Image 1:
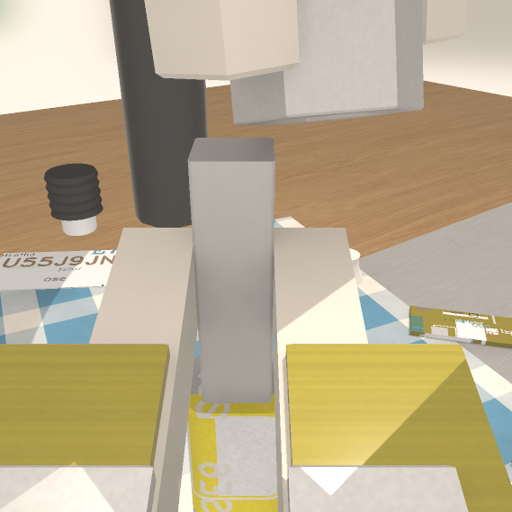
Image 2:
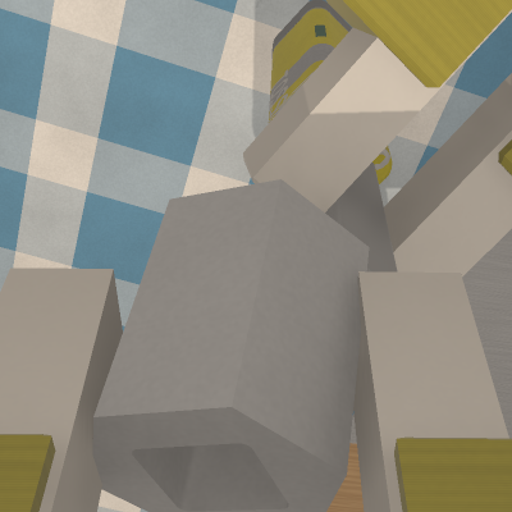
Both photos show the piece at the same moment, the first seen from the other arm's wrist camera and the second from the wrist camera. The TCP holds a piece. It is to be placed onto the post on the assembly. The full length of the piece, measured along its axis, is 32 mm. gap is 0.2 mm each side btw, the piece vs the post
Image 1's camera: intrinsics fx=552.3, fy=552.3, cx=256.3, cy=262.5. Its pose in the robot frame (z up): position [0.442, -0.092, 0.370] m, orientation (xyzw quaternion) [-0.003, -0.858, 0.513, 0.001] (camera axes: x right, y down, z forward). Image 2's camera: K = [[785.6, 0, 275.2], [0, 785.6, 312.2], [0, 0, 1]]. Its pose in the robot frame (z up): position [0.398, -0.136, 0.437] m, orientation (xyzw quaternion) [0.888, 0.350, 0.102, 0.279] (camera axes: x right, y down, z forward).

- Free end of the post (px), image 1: (232, 148)
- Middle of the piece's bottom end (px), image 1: (328, 117)
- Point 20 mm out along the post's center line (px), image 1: (229, 5)
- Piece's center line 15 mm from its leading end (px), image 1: (323, 11)
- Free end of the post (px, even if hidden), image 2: (342, 302)
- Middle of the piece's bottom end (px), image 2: (260, 261)
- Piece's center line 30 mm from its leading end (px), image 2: (215, 466)
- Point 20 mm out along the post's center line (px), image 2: (351, 395)
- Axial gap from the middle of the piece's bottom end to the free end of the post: 4.6 mm
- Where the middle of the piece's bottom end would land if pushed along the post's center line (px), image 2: (261, 243)
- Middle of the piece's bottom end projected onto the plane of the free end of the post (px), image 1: (326, 147)

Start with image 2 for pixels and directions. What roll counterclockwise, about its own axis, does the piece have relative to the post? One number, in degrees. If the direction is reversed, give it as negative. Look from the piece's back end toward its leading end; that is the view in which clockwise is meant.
-28.8

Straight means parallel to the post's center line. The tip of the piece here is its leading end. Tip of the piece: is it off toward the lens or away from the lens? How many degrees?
Toward the lens, 14.9°

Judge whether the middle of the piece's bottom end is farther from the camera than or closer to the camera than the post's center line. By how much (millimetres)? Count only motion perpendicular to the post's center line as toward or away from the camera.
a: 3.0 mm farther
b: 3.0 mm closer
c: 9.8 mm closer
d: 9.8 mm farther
c

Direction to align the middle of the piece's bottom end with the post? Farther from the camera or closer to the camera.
Farther

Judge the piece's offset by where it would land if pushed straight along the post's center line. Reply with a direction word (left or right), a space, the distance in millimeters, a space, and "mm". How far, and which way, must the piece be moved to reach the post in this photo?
right 10.8 mm

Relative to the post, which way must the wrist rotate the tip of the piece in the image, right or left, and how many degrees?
Left, 8.1 degrees
